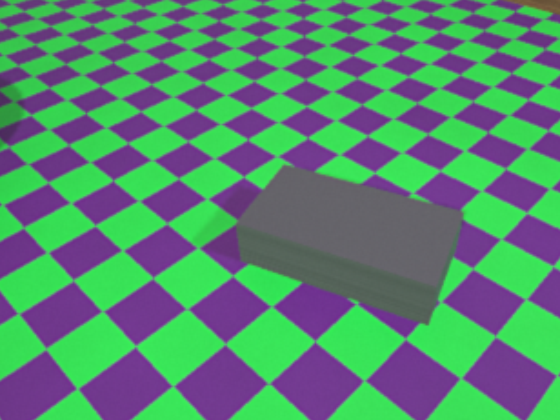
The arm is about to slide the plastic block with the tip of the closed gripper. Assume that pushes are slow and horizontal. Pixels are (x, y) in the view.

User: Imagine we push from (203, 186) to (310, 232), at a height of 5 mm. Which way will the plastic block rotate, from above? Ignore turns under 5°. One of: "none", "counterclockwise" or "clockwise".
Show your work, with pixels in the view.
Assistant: In the view, it goes mostly right.
The center of mass is at (349, 237). Projected to the push's height, it's at (349, 246).
The push's line passes through the center of mass.
Pushing right, through the center of mass, slides it with almost no turn.
Answer: none
